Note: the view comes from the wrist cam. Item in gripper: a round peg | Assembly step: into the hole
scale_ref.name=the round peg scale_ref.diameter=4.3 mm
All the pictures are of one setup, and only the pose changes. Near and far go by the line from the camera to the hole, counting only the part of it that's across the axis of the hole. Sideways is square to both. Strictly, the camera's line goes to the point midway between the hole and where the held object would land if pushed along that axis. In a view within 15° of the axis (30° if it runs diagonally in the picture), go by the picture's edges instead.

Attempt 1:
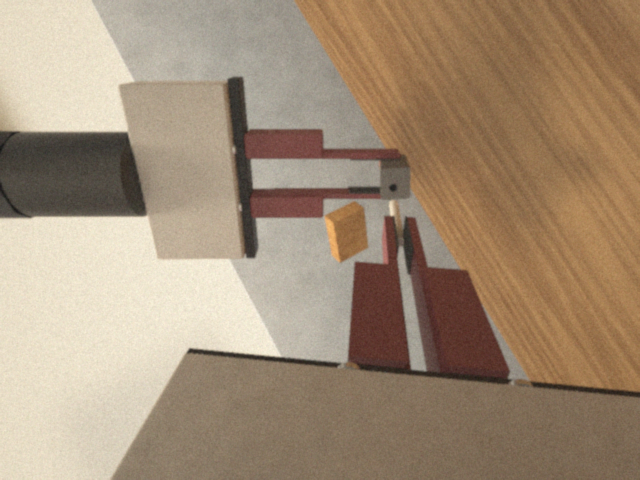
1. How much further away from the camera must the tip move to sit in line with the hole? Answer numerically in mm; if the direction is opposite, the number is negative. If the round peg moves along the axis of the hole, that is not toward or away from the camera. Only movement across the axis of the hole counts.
+0.3

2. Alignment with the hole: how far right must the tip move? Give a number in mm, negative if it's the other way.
+1.0

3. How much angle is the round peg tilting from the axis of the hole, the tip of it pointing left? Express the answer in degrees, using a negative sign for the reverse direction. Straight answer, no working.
0

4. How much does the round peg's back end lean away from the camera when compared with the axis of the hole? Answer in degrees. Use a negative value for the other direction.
0
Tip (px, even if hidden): (393, 203)
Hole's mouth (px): (393, 187)
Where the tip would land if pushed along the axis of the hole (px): (391, 187)

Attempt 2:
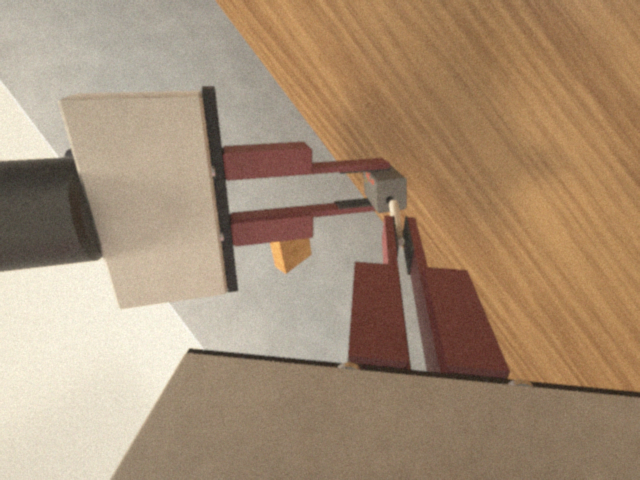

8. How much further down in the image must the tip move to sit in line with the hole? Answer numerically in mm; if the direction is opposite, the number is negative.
+2.2

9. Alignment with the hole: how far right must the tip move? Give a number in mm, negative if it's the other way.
+1.6

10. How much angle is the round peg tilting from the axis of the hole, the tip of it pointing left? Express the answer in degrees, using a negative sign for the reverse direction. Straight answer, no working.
-15

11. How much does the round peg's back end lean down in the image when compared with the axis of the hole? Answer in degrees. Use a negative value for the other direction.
0
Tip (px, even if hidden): (393, 203)
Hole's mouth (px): (389, 199)
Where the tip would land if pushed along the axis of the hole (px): (387, 196)

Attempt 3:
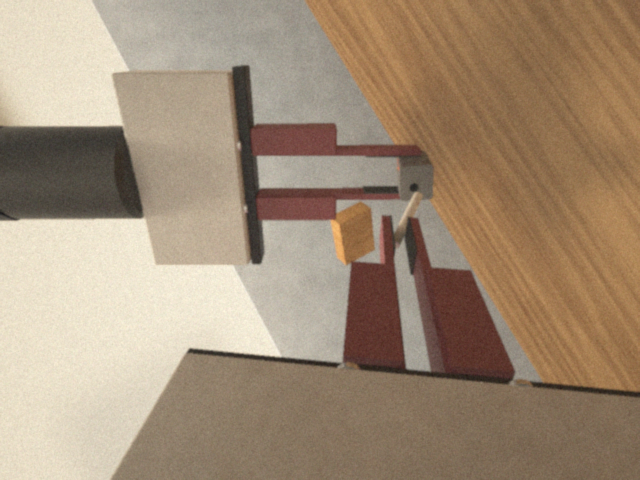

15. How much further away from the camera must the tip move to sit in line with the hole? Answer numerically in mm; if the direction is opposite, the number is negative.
-1.6

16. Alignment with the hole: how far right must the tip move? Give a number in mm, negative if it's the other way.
-0.7

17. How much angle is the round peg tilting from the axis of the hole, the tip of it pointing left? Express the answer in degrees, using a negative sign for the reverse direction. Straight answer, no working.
-20

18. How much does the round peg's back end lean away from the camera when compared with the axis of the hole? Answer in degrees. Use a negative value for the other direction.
+3
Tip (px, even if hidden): (418, 195)
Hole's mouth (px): (414, 187)
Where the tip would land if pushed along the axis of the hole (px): (416, 189)

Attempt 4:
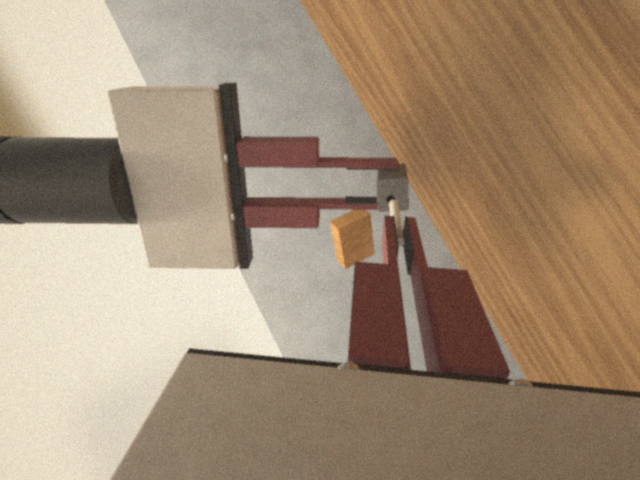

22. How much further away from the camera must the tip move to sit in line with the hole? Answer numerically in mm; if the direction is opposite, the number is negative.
+2.0

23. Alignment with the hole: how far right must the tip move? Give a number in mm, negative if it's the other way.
-1.5

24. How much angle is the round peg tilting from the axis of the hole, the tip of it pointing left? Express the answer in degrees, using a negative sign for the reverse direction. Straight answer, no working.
+2

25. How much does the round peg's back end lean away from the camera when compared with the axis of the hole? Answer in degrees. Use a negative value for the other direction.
0
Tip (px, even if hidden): (393, 203)
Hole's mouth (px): (390, 199)
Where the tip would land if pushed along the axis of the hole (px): (393, 195)

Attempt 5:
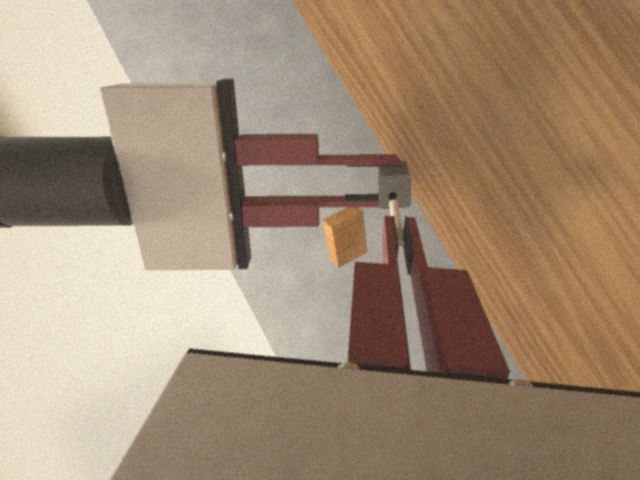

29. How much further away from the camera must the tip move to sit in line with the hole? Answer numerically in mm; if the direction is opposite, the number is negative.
0.0

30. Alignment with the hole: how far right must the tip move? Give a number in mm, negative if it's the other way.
0.0

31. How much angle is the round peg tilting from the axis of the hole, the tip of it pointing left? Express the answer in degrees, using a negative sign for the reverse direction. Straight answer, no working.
0

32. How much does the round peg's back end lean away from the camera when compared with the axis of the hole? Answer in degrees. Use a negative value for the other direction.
0
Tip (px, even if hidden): (393, 203)
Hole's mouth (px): (392, 196)
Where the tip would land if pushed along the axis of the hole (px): (392, 196)

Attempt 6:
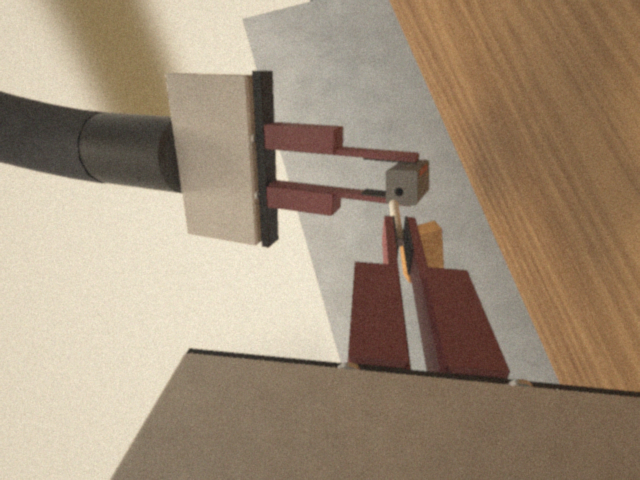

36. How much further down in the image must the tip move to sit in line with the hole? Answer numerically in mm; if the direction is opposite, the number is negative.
-4.1

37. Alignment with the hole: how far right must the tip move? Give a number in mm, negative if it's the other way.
+0.3

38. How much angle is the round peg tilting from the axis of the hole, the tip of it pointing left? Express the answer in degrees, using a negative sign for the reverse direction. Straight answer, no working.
+20

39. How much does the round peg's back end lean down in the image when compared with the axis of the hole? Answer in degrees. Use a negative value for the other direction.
+3
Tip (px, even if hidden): (393, 203)
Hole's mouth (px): (399, 191)
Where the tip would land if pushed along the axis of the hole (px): (397, 199)

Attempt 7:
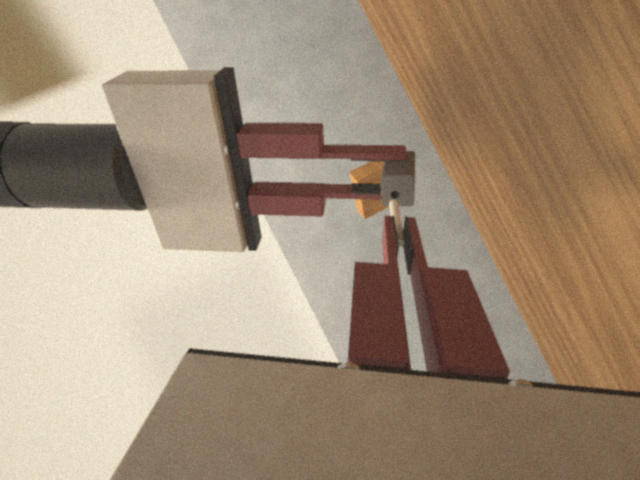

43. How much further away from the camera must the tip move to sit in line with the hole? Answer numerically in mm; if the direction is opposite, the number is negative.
-1.1

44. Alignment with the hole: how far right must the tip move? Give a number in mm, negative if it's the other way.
+0.1

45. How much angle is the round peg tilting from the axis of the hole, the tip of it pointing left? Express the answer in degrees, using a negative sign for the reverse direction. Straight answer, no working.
+6

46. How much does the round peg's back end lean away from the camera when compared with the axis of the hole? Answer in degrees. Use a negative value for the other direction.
-12
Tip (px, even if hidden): (393, 203)
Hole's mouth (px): (395, 194)
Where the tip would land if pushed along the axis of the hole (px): (394, 196)
